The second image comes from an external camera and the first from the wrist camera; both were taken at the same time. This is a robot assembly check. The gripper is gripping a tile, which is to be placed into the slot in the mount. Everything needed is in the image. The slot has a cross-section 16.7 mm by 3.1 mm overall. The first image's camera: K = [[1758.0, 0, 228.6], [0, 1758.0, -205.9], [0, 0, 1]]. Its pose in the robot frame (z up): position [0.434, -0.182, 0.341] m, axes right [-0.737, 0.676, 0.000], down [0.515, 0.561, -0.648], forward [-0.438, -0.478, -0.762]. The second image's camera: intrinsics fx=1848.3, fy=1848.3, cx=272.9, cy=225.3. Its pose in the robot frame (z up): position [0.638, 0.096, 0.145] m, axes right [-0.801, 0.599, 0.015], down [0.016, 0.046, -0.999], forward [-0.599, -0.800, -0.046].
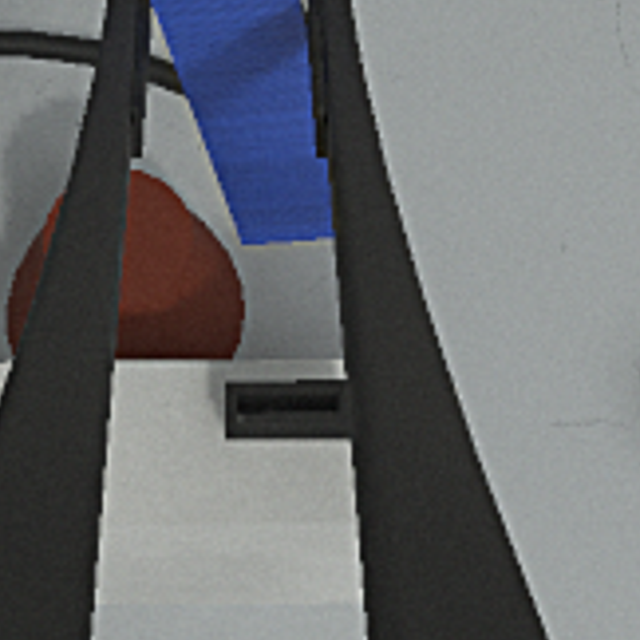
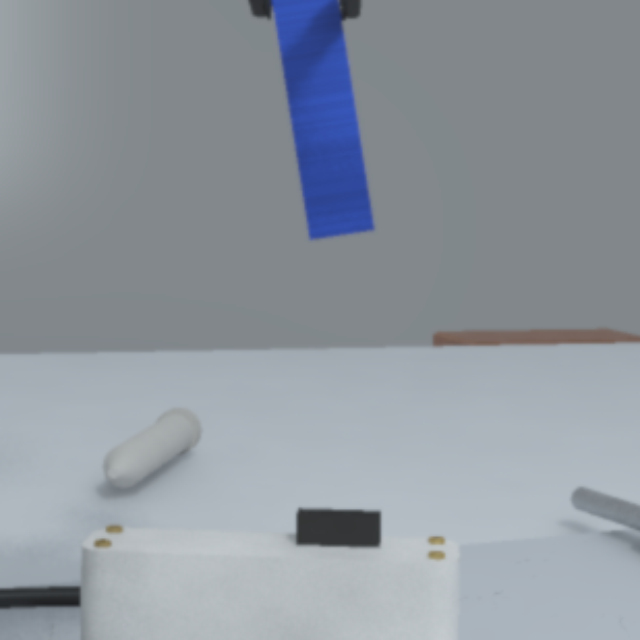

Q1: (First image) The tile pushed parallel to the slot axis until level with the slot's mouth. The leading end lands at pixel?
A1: x=287, y=425
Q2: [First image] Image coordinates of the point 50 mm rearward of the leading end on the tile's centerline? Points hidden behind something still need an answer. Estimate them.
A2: x=239, y=37
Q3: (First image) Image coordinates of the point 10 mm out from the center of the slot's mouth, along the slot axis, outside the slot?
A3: x=289, y=377
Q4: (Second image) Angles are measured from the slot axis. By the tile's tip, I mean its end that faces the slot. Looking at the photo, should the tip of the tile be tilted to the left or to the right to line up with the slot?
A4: To the left.
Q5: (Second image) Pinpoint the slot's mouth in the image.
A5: x=339, y=512
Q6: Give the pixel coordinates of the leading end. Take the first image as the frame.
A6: x=300, y=233
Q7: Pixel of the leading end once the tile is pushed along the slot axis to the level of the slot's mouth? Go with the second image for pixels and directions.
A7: x=337, y=515
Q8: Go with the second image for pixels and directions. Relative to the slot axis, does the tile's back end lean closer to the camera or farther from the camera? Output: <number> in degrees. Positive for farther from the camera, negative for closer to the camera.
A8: 0
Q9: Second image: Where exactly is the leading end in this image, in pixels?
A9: x=342, y=235
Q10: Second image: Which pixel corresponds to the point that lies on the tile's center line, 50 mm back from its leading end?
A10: x=310, y=32
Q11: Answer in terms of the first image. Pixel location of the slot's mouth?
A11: x=287, y=401
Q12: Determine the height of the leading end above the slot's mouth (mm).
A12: 69.3 mm
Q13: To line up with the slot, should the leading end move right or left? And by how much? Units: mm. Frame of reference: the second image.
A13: right, 0.4 mm
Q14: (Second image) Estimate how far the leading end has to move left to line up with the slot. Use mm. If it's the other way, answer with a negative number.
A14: -0.4
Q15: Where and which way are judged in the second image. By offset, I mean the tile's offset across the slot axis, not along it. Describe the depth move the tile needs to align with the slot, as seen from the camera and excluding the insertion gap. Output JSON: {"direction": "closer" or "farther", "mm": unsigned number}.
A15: {"direction": "farther", "mm": 4.0}
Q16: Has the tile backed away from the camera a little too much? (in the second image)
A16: No
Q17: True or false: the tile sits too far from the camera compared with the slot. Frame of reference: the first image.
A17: False
